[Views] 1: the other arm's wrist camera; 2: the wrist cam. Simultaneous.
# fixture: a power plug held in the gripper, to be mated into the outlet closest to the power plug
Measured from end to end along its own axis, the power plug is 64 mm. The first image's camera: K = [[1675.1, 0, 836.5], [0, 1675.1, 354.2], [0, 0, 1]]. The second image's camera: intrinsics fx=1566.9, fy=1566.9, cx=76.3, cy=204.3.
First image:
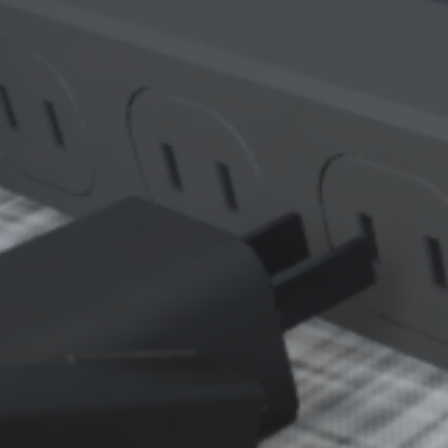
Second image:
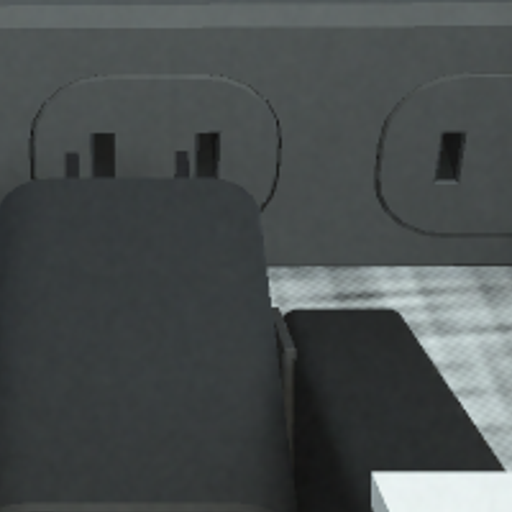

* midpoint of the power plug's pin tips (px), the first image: (336, 245)
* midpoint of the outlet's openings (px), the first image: (401, 252)
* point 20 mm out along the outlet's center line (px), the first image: (275, 319)
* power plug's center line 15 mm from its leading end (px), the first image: (238, 296)
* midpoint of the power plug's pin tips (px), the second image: (126, 171)
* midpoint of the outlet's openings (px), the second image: (154, 159)
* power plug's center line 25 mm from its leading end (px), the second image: (128, 310)
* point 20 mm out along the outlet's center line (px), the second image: (158, 262)
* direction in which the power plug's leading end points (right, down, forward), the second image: [0.02, -0.60, 0.80]
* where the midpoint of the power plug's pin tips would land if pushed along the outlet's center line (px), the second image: (126, 138)
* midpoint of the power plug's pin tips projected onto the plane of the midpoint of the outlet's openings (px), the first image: (379, 223)
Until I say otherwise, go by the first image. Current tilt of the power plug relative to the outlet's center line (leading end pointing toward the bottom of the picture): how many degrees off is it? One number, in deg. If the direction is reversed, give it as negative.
0
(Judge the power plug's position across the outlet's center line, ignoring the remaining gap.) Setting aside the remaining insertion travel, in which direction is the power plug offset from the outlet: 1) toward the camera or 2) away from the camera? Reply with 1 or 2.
2
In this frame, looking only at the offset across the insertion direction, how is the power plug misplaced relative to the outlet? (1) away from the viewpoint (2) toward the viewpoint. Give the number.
1
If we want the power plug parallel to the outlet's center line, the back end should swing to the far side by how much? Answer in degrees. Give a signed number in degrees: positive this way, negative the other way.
0
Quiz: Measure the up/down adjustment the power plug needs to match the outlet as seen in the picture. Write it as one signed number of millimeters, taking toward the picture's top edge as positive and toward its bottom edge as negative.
-5 mm
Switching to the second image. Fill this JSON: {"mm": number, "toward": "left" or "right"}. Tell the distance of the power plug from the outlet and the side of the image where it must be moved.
{"mm": 3, "toward": "right"}
